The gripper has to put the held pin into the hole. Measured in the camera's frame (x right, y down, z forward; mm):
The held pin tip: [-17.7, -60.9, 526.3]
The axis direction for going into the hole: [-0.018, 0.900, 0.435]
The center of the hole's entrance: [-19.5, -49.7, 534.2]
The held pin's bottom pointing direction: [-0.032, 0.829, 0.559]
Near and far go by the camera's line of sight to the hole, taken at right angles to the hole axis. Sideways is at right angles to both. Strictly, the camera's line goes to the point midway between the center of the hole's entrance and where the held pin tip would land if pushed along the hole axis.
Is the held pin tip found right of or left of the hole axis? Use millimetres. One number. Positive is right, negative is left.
1
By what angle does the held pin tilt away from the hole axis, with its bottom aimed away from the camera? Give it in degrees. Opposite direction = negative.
8
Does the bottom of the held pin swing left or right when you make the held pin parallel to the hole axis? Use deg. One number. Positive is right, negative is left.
1
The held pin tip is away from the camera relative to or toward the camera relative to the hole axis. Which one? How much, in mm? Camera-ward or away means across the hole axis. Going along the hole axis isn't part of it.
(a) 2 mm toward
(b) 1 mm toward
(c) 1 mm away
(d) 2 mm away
a
